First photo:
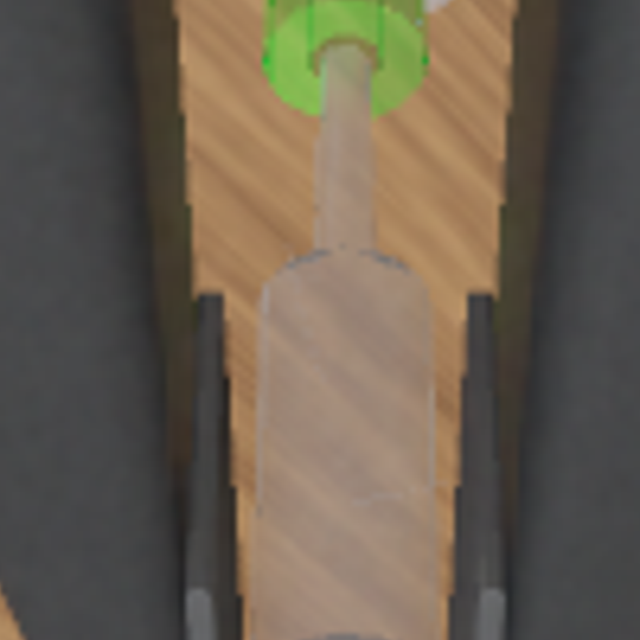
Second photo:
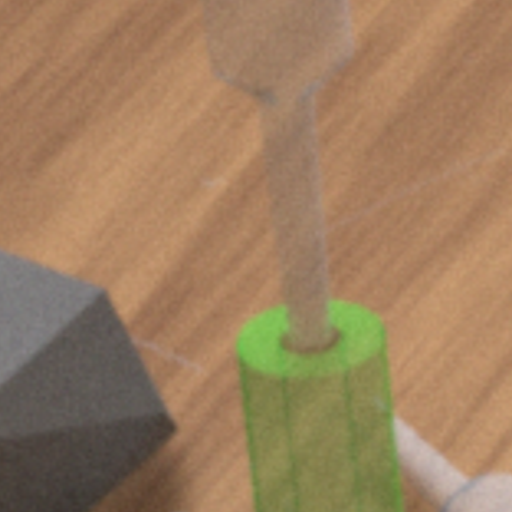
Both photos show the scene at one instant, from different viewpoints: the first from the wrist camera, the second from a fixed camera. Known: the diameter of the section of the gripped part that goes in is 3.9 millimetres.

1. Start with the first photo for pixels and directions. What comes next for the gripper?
It's lined up and straight, so guide it straight in.
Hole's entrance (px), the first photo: (345, 61)
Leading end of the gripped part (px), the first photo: (345, 62)
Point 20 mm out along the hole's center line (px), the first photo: (345, 275)
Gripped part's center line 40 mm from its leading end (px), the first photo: (345, 537)
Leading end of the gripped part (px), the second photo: (310, 336)
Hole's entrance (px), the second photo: (310, 338)
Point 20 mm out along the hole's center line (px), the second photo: (284, 88)
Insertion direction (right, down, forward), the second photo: [0.12, 0.88, 0.46]
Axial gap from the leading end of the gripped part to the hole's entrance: 0.2 mm
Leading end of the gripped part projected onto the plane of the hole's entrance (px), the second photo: (310, 338)
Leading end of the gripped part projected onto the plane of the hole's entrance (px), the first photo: (345, 61)
